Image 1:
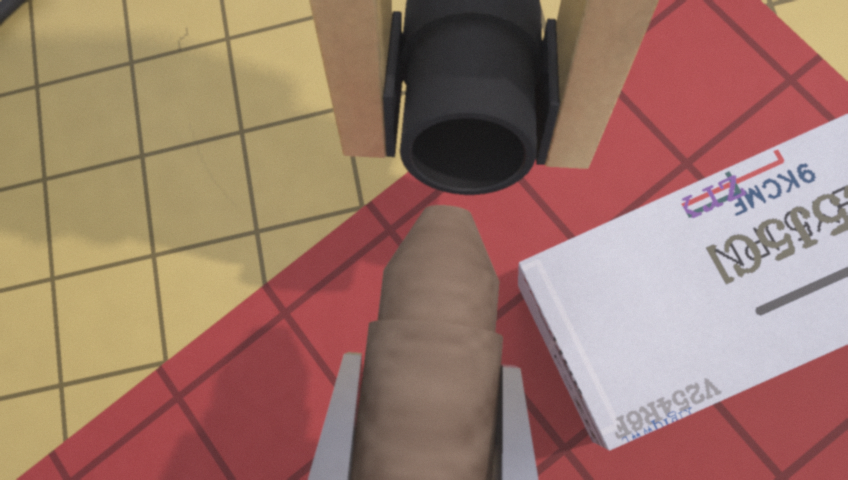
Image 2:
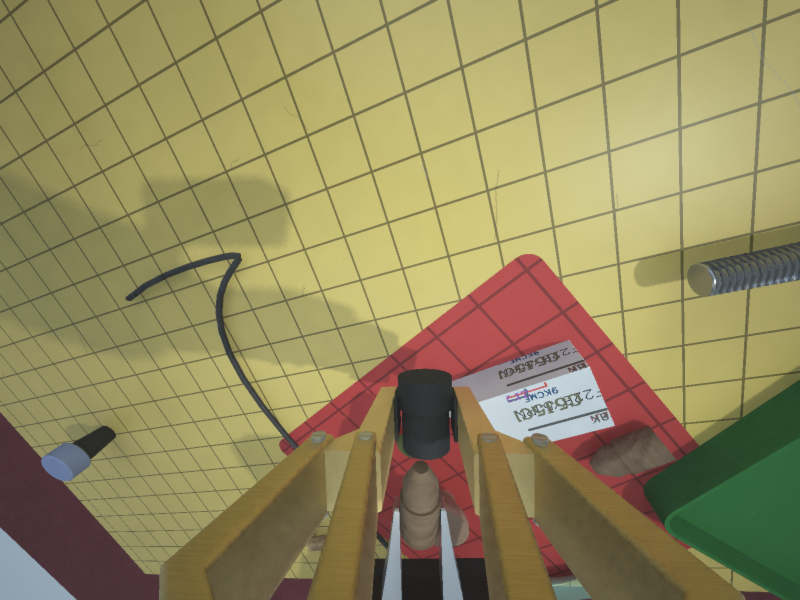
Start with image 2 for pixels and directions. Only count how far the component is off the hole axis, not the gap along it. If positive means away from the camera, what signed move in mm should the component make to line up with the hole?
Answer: -1 mm
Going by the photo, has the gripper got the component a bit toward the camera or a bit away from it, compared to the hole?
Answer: A bit away from the camera, 1 mm.
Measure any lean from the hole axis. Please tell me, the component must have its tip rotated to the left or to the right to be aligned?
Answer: To the left.
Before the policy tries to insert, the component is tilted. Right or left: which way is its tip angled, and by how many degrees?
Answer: Right, 2 degrees
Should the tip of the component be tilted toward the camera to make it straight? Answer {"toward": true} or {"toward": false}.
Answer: {"toward": false}
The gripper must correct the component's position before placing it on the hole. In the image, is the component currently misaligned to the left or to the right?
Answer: To the left
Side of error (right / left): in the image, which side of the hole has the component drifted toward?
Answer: Left
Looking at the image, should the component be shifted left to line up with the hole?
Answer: No
